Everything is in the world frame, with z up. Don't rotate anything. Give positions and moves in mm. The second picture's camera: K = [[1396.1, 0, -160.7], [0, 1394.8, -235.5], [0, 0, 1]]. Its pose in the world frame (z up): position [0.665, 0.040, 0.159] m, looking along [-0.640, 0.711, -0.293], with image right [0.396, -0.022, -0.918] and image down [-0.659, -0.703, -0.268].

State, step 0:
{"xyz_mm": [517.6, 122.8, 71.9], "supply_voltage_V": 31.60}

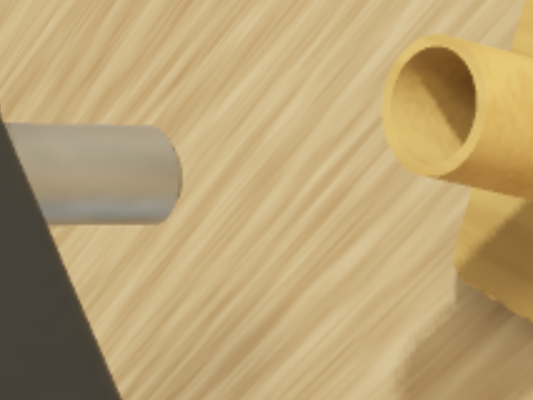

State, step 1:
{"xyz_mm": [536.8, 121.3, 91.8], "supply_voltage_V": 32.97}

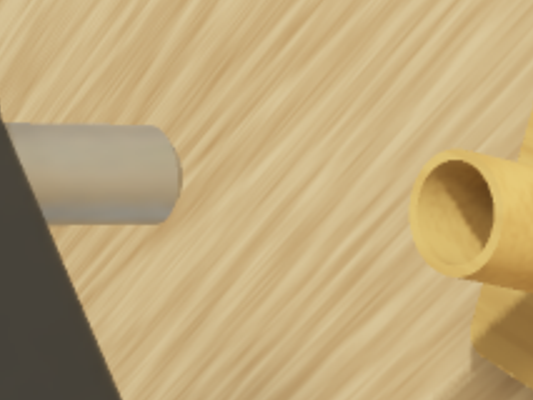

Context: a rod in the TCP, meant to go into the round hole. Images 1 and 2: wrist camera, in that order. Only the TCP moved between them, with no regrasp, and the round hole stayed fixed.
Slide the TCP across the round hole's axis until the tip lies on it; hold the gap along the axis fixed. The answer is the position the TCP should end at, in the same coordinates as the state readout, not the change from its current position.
[552.3, 114.0, 91.8]
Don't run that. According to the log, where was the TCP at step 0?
[517.6, 122.8, 71.9]
